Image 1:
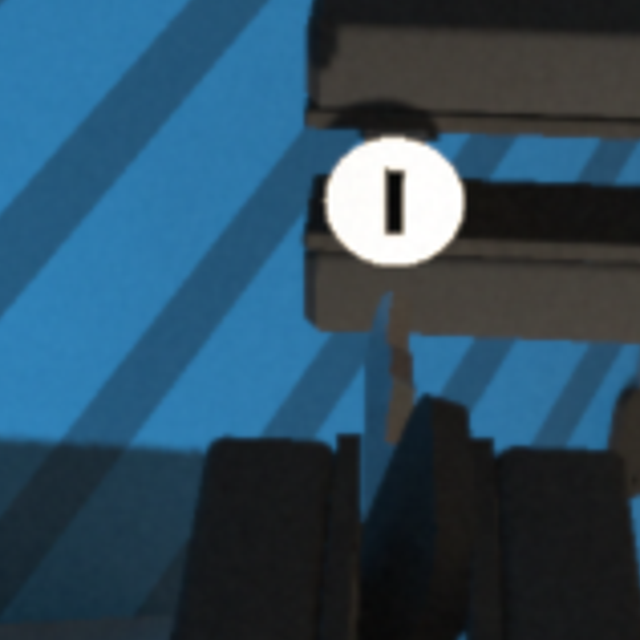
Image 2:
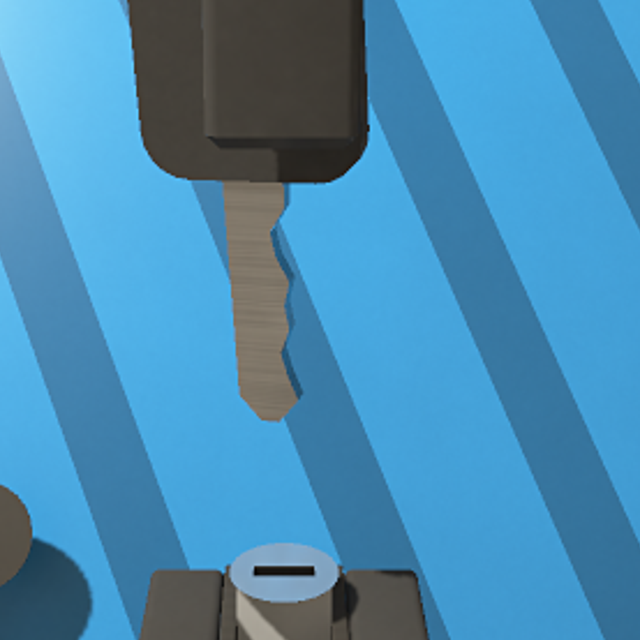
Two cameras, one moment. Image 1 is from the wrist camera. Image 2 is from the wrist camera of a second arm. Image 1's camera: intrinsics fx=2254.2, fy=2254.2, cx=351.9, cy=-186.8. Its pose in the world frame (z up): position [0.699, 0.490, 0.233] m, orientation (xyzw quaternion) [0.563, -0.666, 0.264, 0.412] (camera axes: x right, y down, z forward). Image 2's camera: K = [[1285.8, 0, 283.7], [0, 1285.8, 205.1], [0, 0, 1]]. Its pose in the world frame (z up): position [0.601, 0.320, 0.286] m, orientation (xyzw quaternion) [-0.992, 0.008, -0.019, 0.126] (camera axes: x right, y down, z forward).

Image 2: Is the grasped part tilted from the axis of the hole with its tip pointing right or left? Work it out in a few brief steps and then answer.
Tip at (273, 417)
30 mm back along its center line: (255, 168)
If it were straight, that would be at (272, 166)
The difference has a component of 17.1 px left
At about 9.13 px/mm, that's 17.1 / 9.13 = 1.9 mm
Its back end leans asin(1.9 / 30) = 4° that way, so its tip points right
=> right
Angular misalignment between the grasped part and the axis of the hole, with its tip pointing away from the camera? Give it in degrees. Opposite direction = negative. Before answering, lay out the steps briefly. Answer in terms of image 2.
Tip at (273, 417)
30 mm back along its center line: (255, 168)
If it were straight, that would be at (272, 166)
The difference has a component of 2.0 px toward the camera
At about 2.17 px/mm, that's 2.0 / 2.17 = 0.9 mm
Its back end leans asin(0.9 / 30) = 2° that way, so its tip points away from the camera
=> 2
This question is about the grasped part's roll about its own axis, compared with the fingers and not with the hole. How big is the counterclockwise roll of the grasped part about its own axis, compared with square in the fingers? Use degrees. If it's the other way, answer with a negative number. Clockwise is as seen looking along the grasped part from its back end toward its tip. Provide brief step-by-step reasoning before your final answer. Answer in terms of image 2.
Across its tip, its midline runs from (264, 416) to (281, 418)
Square in the fingers, that would run from (263, 418) to (282, 417)
So it's rolled about 19° clockwise
=> -19
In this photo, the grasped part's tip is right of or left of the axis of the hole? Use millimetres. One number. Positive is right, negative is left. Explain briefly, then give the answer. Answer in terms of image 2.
Tip at (273, 417), hole at (284, 571)
Gap along the axis ≈ 20.2 mm
Pushed straight in, it lands at (273, 571)
Its miss has a component of 10.7 px left
Scale that way ≈ 8.32 px/mm
Offset = 10.7 / 8.32 = 1.3 mm
=> -1.3
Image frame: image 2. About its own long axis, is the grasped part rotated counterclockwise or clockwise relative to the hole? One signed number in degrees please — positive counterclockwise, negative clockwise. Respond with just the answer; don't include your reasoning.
-19
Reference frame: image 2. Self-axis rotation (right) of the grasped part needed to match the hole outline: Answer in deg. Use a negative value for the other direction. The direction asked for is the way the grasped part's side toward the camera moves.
19
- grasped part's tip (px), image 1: (389, 309)
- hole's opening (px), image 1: (394, 202)
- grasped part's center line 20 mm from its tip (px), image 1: (390, 439)
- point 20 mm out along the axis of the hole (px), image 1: (389, 296)
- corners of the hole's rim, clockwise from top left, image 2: (253, 566), (314, 566), (315, 576), (253, 576)
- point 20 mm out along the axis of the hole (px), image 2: (284, 418)
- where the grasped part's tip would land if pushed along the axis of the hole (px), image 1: (394, 214)
